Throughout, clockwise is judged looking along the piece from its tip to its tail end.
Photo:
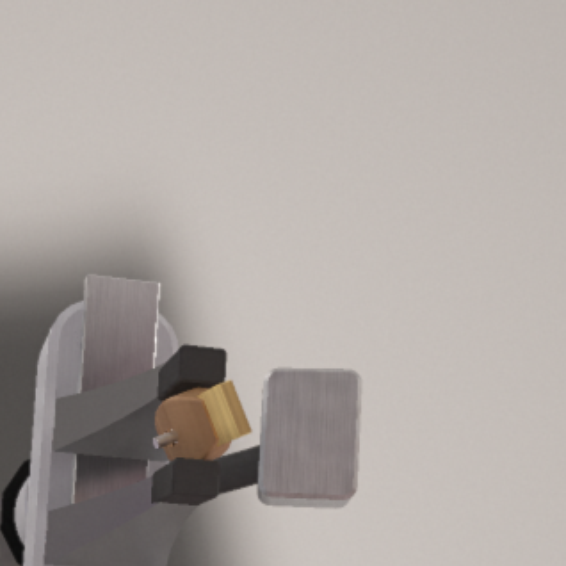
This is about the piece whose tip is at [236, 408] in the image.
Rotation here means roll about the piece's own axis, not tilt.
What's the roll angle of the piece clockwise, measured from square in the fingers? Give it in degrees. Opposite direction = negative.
-27
